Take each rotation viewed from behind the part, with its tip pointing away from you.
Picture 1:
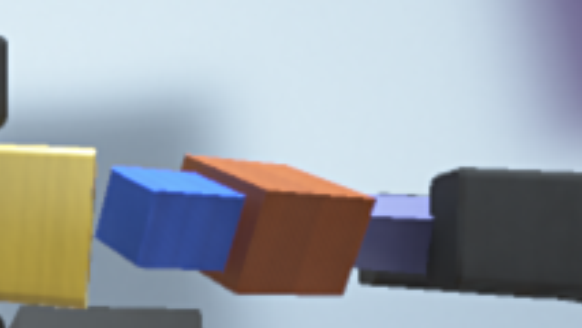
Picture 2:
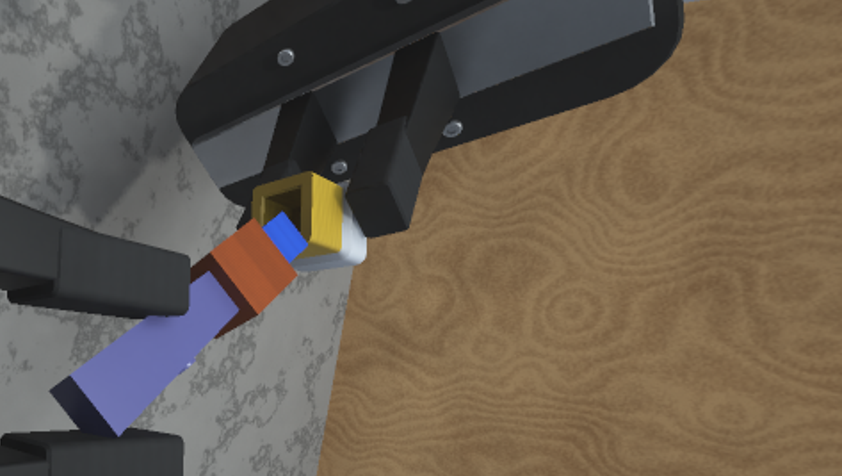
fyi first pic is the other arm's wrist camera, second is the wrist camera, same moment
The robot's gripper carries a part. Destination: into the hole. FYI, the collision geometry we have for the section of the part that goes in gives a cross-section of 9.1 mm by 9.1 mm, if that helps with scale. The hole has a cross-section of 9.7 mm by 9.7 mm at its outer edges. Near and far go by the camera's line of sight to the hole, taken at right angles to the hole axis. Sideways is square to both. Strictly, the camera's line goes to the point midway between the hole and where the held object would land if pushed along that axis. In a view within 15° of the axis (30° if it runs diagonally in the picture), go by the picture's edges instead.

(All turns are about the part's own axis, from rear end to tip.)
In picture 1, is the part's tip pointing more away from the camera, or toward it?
Toward
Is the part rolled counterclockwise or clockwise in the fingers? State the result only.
Counterclockwise
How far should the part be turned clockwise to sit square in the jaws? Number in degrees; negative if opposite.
23
